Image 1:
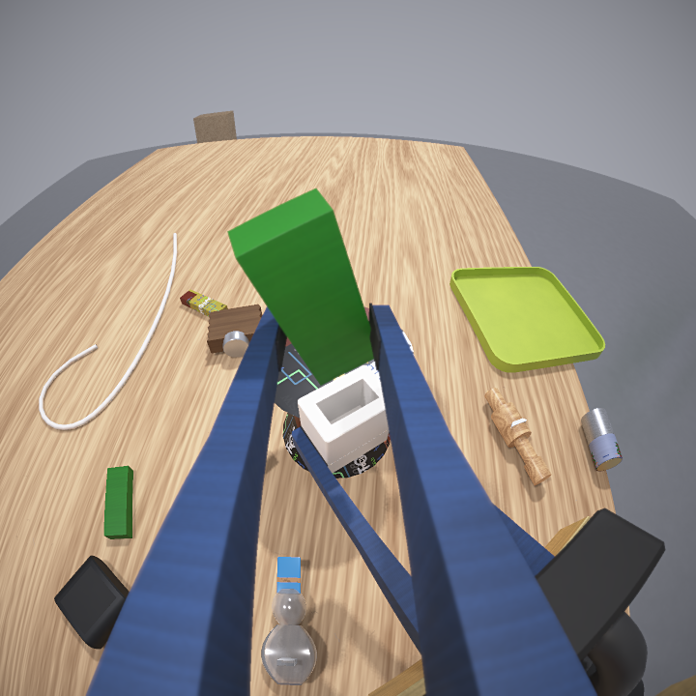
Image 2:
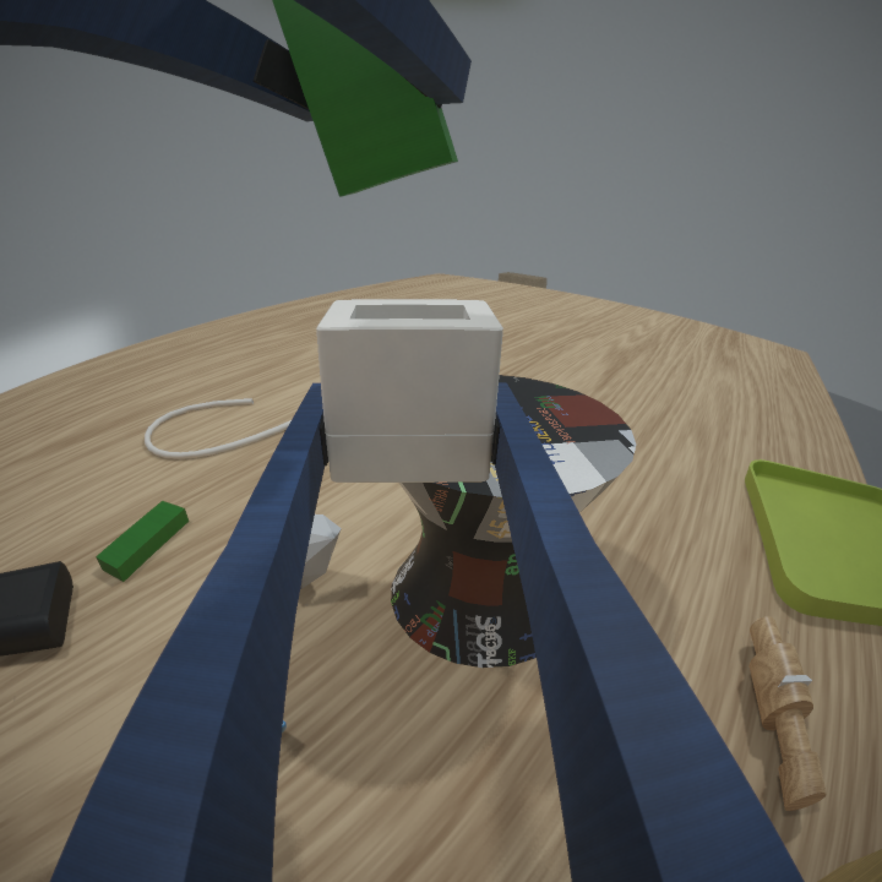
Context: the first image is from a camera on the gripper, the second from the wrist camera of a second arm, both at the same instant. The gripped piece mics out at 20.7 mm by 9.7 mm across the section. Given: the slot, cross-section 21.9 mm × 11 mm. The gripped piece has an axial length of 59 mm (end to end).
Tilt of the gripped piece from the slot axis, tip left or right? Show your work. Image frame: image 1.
Tip at (344, 359)
50 mm back along its center line: (291, 249)
If it were straight, that would be at (350, 219)
The difference has a component of 54.9 px left
At about 4.53 px/mm, that's 54.9 / 4.53 = 12.1 mm
Its tail end leans asin(12.1 / 50) = 14° that way, so its tip points right
Final answer: Right
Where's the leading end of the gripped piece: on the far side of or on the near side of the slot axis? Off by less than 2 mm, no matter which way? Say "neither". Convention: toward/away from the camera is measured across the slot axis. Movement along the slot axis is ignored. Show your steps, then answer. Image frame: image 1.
Image 1: tip at (344, 359), slot at (347, 400)
Image 2: tip at (400, 177), slot at (409, 311)
Let g be the gap along the axis, d the offset away from image 1's camera, and s the offset to the right in image 1
s ≈ -1.9 mm
In image 1 it looks 13.1 mm out along the axis: 0.54 g + 0.84 d + 0.01 s = 13.1
In image 2 it looks 24.8 mm out along the axis: 0.97 g + 0.2 d - 0.15 s = 24.8
Solving: g = 25.4 mm, d = -0.7 mm
Final answer: neither
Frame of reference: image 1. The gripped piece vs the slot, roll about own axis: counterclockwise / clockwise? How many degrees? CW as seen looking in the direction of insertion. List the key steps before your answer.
Across its tip, its midline runs from (315, 373) to (372, 345)
Matched to the slot, that would run from (318, 378) to (369, 340)
So it's rolled about 11° clockwise
Final answer: 11 degrees clockwise
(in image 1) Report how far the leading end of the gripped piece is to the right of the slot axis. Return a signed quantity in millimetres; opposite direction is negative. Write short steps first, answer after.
Tip at (344, 359), slot at (347, 400)
Gap along the axis ≈ 25.5 mm
Pushed straight in, it lands at (342, 402)
Its miss has a component of 5.2 px left
Scale that way ≈ 2.66 px/mm
Offset = 5.2 / 2.66 = 2.0 mm
Final answer: -2.0
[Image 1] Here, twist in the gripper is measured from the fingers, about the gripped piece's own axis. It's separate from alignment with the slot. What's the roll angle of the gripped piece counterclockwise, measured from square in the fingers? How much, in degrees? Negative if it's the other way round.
22
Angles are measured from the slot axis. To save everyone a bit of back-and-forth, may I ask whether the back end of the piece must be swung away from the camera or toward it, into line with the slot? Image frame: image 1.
Away
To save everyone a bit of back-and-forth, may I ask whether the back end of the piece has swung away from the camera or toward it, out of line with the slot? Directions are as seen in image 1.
Toward
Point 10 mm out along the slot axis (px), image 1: (348, 385)
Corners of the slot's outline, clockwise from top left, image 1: (315, 403), (362, 378), (379, 397), (331, 425)
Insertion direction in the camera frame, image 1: [-0.03, 0.66, 0.75]
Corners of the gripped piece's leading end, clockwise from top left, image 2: (339, 197), (452, 161), (458, 161), (355, 193)
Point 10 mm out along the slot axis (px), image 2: (410, 259)
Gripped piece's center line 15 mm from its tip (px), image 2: (375, 103)
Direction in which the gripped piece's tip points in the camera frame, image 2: [0.28, 0.81, 0.51]
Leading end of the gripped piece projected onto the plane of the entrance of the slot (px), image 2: (399, 310)
